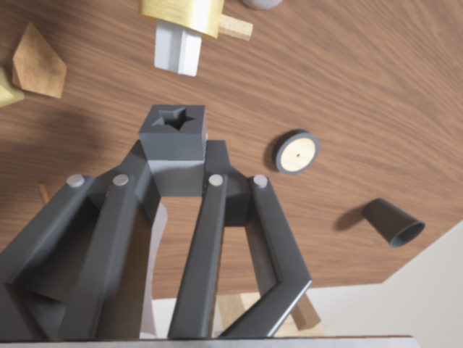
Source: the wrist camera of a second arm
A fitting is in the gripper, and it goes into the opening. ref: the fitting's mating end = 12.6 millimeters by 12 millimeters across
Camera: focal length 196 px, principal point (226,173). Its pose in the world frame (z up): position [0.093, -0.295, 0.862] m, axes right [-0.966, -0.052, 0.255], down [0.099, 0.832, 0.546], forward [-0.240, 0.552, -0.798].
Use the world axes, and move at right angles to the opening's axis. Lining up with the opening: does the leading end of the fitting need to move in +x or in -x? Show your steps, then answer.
Move right ≈ -2.6 mm, along [-1.00, -0.08, 0.01]
Move away from the camera ≈ -0.1 mm, along [0.01, -0.20, -0.98]
x: -2.6 × -1.0 + -0.1 × 0.01 = 2.6 mm
Answer: +x

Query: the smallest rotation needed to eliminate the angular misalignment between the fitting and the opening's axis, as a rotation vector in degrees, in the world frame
[-13, 2, 16]

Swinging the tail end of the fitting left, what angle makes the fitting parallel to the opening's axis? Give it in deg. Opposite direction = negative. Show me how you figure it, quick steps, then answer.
Tip at (174,71)
10 mm back along its center line: (178,34)
If it were straight, that would be at (168,33)
The difference has a component of 9.9 px right
At about 3.5 px/mm, that's 9.9 / 3.5 = 2.8 mm
Its tail end leans asin(2.8 / 10) = 16° that way, so its tip points left
Answer: 16

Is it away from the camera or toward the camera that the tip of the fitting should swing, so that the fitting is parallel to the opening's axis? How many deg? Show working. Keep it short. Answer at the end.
If it were straight, the fitting would be seen about 72° from end-on
It's seen about 86° from end-on
Its tail end leans 86 - 72 = 14° away from the camera, so its tip points toward the camera
Answer: Away, 14 degrees

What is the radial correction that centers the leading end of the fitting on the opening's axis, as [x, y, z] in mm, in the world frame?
[2.6, 0.2, 0.1]
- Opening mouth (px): (174,117)
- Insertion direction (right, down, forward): [-0.02, 0.70, 0.72]
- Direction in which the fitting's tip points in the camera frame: [-0.24, 0.86, 0.46]
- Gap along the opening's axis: 16.2 mm
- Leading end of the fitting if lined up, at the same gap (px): (166,71)
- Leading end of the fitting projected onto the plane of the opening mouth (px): (181,116)
